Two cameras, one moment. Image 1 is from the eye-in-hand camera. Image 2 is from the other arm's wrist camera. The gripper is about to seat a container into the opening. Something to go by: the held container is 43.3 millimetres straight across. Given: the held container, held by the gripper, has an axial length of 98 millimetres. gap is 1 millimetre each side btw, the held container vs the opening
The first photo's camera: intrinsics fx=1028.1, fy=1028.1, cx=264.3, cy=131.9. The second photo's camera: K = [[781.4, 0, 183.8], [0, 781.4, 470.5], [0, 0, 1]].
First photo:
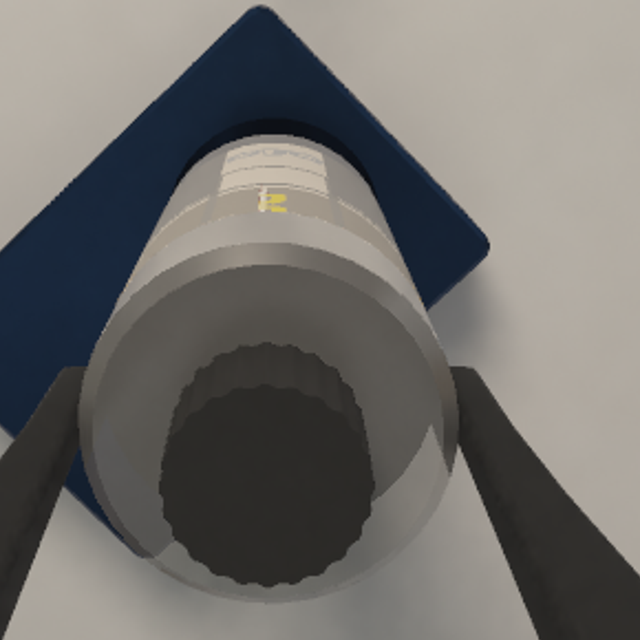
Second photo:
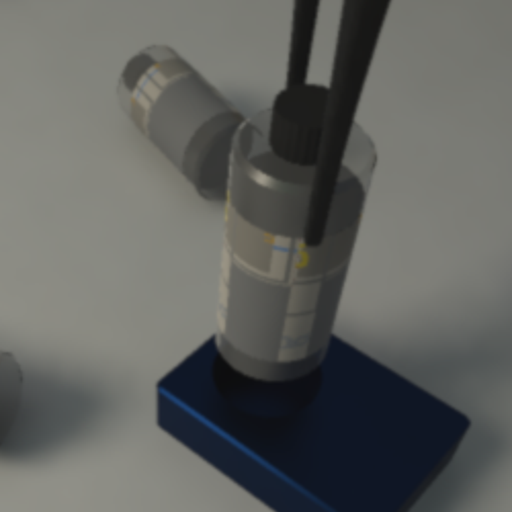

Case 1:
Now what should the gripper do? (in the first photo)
It's lined up and straight, so push it straight in.
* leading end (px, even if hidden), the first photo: [273, 242]
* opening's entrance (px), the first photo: [274, 223]
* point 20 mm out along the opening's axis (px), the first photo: [274, 247]
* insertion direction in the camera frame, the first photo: [0.00, -0.14, 0.99]
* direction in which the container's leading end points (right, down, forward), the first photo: [0.01, -0.14, 0.99]
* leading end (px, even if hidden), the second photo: [271, 341]
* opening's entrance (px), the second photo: [267, 372]
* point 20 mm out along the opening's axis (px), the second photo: [272, 339]
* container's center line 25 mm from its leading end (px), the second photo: [279, 293]
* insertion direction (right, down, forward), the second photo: [-0.02, 0.55, 0.83]
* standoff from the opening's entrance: 19 mm
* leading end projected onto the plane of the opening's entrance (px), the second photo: [265, 373]
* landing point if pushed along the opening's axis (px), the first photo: [272, 220]
